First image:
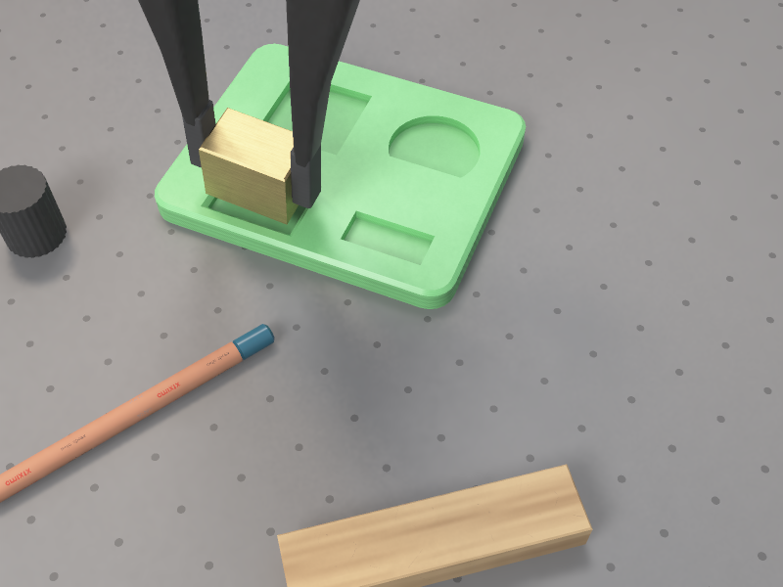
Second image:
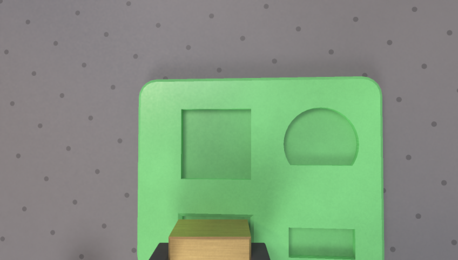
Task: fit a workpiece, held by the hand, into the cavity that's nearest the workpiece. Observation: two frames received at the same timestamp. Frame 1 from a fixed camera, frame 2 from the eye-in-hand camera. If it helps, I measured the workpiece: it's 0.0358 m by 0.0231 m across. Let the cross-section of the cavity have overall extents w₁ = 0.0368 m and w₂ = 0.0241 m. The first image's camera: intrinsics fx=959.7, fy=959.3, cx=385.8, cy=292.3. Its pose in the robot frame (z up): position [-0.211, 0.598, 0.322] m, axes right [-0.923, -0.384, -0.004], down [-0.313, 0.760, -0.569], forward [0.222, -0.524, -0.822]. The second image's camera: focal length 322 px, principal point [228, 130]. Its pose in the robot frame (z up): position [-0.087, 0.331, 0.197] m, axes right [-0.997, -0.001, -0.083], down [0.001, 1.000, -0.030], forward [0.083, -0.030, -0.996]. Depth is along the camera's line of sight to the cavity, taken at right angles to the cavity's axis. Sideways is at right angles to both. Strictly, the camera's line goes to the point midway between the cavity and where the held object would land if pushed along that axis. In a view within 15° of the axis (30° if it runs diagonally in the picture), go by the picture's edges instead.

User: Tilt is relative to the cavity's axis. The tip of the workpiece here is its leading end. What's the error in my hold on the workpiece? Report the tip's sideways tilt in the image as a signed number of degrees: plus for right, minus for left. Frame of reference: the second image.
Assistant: -5.1°
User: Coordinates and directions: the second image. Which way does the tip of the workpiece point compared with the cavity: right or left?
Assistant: Left
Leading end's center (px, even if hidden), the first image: [259, 189]
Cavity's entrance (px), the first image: [261, 196]
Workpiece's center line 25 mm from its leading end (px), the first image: [255, 149]
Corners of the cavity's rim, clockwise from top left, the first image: [235, 163], [315, 188], [289, 231], [207, 204]
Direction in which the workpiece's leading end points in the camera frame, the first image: [-0.06, 0.52, 0.85]
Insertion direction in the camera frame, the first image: [0.00, 0.57, 0.82]
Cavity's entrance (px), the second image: [215, 240]
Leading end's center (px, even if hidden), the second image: [213, 241]
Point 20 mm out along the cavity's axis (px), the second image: [210, 253]
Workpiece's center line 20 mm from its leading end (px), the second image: [210, 256]
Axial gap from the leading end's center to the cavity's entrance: 3.3 mm
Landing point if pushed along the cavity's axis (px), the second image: [213, 239]
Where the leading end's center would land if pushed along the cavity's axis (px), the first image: [260, 194]
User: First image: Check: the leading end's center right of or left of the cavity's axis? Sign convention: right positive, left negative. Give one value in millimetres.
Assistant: -0.4
